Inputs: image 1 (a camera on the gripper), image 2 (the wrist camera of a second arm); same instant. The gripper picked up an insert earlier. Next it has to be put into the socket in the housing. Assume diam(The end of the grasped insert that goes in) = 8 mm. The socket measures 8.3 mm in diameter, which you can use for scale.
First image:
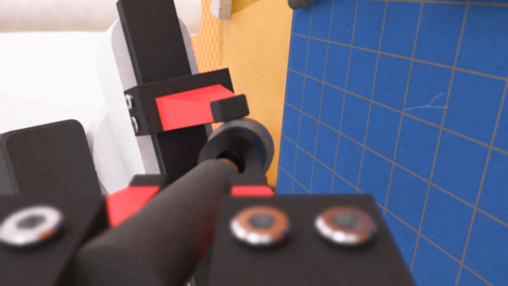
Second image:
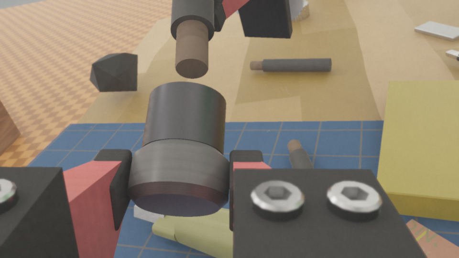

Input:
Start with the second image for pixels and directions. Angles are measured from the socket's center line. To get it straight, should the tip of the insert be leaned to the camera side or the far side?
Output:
Lean it 4° to the far side.

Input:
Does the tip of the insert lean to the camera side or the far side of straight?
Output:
It leans to the camera side, by 4°.

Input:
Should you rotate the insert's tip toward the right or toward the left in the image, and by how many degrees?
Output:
Toward the left, 4°

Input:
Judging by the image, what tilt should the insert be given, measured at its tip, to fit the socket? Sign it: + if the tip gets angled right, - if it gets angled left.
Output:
-4°

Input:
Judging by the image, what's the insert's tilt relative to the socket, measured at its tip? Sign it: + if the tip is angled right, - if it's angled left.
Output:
4°
